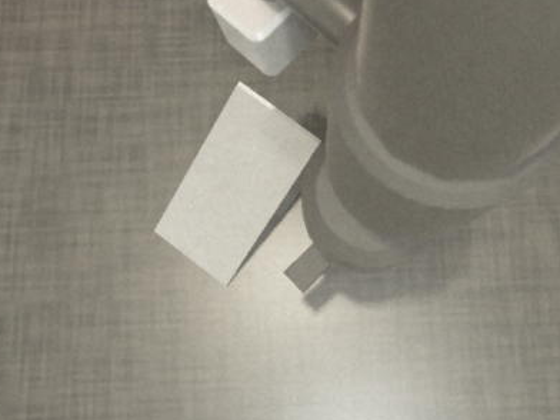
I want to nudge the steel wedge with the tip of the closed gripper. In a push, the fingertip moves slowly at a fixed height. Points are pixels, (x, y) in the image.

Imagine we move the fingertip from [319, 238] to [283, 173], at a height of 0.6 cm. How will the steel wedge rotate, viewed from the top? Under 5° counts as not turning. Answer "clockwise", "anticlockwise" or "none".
anticlockwise
